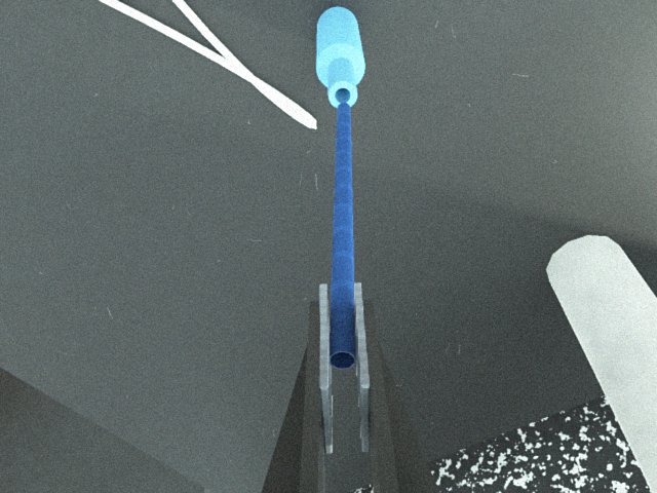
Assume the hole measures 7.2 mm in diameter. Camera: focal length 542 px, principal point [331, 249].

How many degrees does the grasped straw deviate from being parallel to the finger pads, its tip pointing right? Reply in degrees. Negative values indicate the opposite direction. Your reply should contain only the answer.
2

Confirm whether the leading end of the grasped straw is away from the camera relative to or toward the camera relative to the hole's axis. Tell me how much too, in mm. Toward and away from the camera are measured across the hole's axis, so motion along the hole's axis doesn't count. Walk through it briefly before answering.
Tip at [343, 108], hole at [342, 95]
Gap along the axis ≈ 9.6 mm
Pushed straight in, it lands at [343, 99]
Its miss has a component of 4.3 px away from the camera
Scale that way ≈ 2.16 px/mm
Offset = 4.3 / 2.16 = 2.0 mm
Answer: away, 2.0 mm

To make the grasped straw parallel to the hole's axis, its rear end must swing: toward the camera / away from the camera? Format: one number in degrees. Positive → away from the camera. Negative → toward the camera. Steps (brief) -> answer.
If it were straight, the grasped straw would be seen about 23° from end-on
It's seen about 22° from end-on
Its rear end leans 23 - 22 = 1° toward the camera, so its tip points away from the camera
Answer: 1

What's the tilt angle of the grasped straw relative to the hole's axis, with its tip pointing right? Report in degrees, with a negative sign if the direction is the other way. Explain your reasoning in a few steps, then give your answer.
Tip at [343, 108]
50 mm back along its center line: [343, 162]
If it were straight, that would be at [348, 165]
The difference has a component of 4.5 px left
At about 2.79 px/mm, that's 4.5 / 2.79 = 1.6 mm
Its rear end leans asin(1.6 / 50) = 2° that way, so its tip points right
Answer: 2

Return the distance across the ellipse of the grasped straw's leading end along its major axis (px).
14 px

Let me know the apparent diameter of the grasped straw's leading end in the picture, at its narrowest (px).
13 px

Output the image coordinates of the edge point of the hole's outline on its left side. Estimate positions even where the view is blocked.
[334, 96]

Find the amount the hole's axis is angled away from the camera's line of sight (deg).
22°

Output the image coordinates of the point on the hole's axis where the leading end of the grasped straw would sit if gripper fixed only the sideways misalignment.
[343, 104]

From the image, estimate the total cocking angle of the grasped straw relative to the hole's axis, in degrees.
2°
